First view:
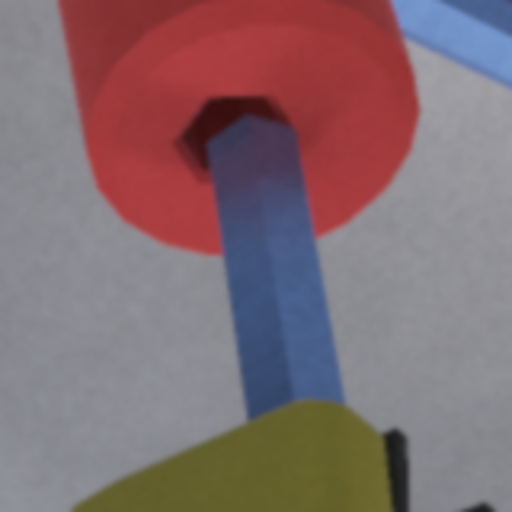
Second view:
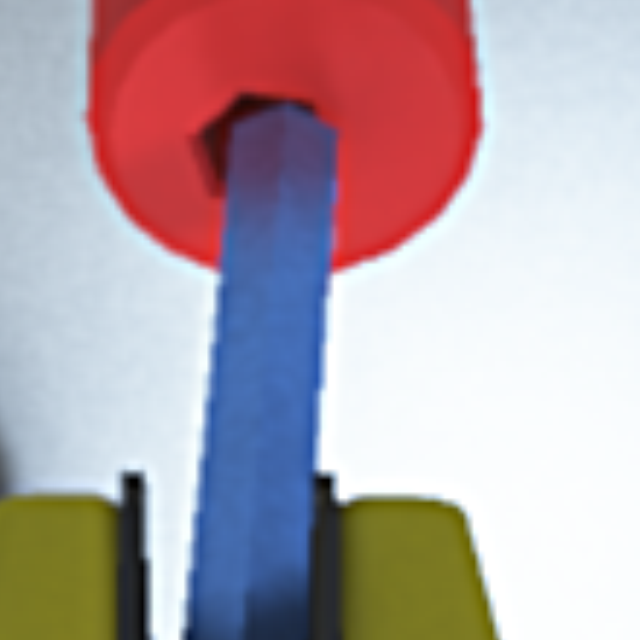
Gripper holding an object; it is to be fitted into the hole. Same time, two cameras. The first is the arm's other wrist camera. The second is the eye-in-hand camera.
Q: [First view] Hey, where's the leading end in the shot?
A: [253, 152]
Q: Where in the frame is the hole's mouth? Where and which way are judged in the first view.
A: [235, 139]
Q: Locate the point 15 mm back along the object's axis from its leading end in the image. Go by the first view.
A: [282, 327]
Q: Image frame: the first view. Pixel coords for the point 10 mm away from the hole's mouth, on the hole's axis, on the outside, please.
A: [264, 258]
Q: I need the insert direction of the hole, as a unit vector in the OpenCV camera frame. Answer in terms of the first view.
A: [-0.18, -0.78, 0.60]
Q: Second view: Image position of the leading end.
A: [285, 148]
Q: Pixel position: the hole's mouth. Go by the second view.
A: [260, 150]
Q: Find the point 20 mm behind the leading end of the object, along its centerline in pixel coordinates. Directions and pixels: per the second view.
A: [263, 423]
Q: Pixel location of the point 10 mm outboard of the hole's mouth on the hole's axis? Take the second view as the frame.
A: [264, 277]
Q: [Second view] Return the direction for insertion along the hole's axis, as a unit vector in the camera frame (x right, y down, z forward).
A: [-0.01, -0.73, 0.68]
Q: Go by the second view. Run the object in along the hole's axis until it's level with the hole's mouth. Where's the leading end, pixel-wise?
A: [285, 144]
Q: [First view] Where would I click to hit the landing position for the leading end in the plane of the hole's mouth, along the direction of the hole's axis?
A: [253, 148]
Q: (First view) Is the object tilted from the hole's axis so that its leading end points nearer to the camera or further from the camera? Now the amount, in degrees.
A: 3° further
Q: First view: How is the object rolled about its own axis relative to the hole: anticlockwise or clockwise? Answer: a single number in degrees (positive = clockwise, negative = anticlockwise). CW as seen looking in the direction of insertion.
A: 17
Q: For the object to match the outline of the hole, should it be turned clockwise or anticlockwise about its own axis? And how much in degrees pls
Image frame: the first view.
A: 17° anticlockwise
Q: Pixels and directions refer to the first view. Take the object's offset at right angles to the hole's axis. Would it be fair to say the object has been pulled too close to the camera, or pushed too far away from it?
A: pushed
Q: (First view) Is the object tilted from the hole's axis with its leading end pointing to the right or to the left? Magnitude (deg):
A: 3° right
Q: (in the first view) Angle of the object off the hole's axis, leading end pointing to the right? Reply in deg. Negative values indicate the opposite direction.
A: 3
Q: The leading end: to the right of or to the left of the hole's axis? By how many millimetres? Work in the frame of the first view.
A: 0.8 mm right
